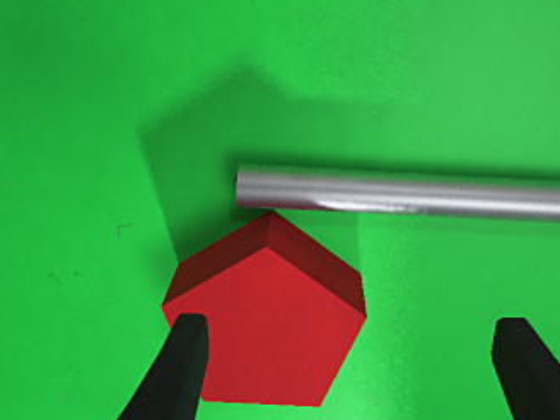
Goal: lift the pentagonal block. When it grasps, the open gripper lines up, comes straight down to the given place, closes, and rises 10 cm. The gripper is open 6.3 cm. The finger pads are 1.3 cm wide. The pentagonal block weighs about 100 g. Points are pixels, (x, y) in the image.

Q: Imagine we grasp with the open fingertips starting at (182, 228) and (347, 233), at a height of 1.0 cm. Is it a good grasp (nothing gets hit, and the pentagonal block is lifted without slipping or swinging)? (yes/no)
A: no
